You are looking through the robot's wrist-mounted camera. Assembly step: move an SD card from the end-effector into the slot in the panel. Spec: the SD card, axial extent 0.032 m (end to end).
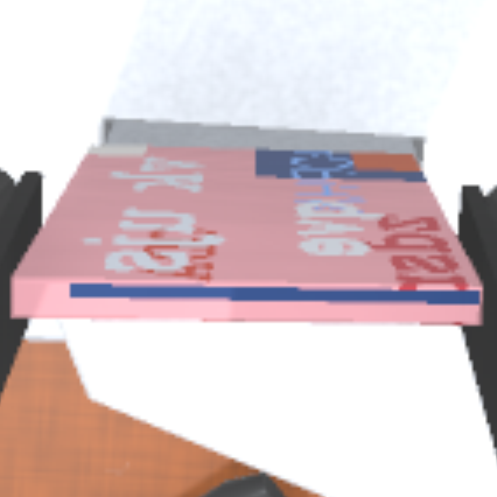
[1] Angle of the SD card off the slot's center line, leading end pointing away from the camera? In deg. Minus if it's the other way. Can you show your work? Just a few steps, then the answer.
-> If it were straight, the SD card would be seen about 20° from end-on
It's seen about 13° from end-on
Its tail end leans 20 - 13 = 7° nearer to the camera, so its leading end points further from the camera
Answer: 7
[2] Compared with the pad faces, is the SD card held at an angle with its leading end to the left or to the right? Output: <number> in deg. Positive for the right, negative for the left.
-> 0
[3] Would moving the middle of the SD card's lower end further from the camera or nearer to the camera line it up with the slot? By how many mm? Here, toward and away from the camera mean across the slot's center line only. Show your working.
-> Leading end at [253, 162], slot at [264, 147]
Gap along the axis ≈ 1.9 mm
Pushed straight in, it lands at [254, 153]
Its miss has a component of 6.4 px further from the camera
Scale that way ≈ 12.4 px/mm
Offset = 6.4 / 12.4 = 0.5 mm
Answer: Nearer, 0.5 mm
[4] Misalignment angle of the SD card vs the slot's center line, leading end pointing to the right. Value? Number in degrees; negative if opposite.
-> 0
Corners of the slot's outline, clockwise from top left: [103, 121], [425, 140], [421, 173], [101, 154]
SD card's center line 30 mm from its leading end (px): [251, 290]
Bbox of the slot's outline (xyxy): [101, 121, 425, 173]
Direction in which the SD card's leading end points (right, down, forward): [-0.10, -0.09, 0.99]
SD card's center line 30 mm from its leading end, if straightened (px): [244, 358]
